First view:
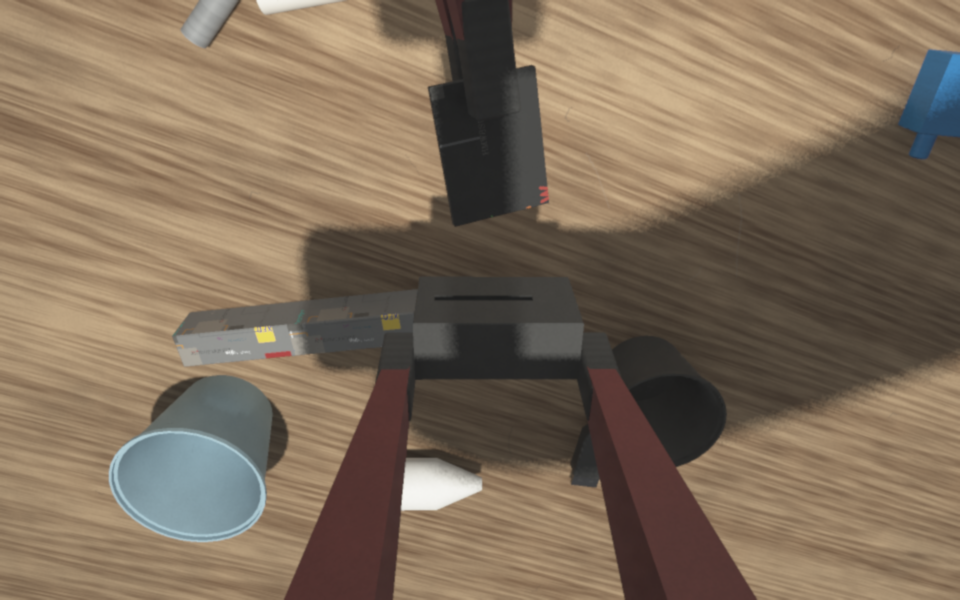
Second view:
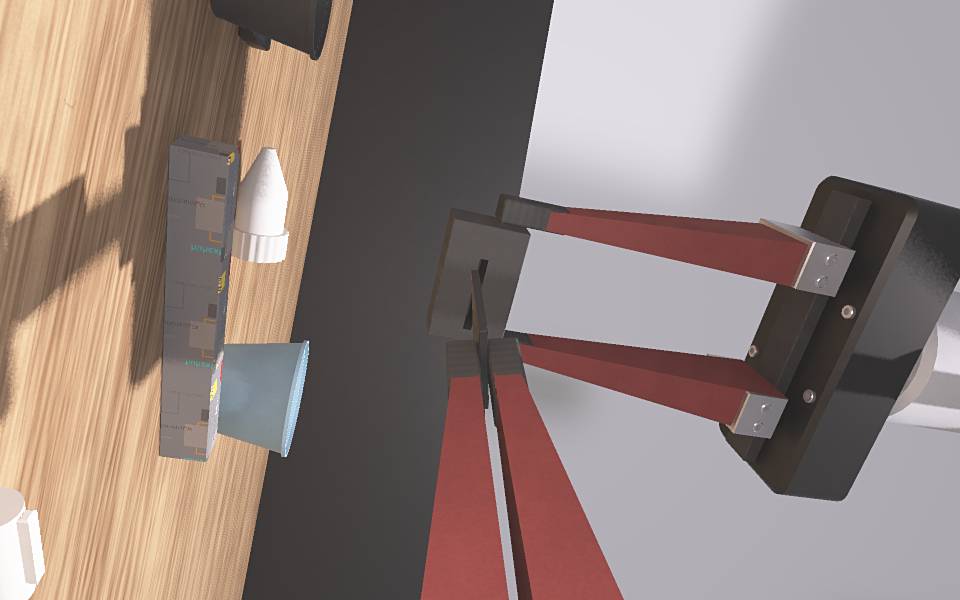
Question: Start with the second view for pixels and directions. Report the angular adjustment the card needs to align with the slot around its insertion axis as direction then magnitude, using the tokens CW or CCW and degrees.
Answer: CW 15.5
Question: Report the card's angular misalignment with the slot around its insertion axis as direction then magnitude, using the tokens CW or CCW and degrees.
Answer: CCW 15.5
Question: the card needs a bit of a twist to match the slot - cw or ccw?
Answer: cw
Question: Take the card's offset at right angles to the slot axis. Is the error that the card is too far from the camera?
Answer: No
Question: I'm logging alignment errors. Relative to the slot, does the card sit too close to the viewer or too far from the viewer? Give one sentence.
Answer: It sits too close to the viewer.
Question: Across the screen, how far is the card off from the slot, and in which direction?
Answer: 1 mm to the left
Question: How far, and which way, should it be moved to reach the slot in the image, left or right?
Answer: 1 mm right
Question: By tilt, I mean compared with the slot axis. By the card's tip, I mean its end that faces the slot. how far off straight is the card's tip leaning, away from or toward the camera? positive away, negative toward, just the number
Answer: -8.6°
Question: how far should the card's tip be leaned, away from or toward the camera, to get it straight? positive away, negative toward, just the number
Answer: +8.6°
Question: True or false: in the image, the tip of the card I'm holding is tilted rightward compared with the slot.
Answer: True
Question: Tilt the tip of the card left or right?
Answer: Left
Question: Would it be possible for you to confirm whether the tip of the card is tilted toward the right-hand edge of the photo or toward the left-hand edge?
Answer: It is tilted toward the right-hand edge.
